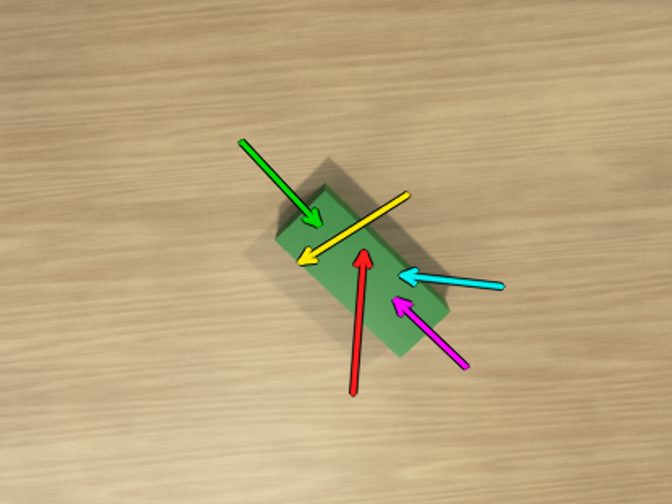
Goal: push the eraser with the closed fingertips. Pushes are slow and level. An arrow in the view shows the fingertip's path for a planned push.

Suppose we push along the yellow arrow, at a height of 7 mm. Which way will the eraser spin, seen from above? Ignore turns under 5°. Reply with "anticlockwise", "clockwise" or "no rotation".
anticlockwise

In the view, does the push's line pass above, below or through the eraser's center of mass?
Above it

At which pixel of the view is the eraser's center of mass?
(362, 270)

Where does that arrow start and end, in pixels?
From (407, 195) to (301, 261)
